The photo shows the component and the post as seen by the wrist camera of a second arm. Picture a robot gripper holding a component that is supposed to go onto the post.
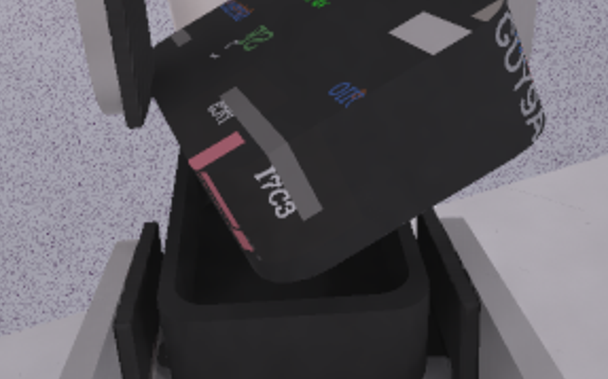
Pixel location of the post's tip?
[284, 200]

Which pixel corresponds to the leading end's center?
[332, 131]

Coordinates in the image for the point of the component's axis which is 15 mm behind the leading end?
[289, 44]

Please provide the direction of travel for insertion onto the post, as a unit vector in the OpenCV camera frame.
[0.11, 0.85, 0.52]

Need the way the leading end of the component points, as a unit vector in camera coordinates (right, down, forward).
[0.46, 0.77, 0.45]

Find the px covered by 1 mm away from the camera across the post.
3.6

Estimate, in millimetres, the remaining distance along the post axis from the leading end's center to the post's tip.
10.6 mm

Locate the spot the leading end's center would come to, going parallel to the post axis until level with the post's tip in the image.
[334, 193]

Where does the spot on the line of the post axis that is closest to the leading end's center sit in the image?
[279, 139]

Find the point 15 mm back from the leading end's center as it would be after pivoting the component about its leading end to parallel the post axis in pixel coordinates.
[328, 34]

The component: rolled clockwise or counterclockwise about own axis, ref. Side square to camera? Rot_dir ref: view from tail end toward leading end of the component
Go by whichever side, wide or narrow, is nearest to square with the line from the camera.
counterclockwise

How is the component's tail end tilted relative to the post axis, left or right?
left

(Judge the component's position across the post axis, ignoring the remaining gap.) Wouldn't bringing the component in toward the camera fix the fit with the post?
Yes

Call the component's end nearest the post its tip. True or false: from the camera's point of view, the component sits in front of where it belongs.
False

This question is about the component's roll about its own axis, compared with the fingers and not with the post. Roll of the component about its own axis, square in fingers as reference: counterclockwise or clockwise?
counterclockwise

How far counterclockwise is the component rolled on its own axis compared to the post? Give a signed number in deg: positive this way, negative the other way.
17

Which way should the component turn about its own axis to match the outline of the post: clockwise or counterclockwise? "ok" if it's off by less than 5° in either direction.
clockwise
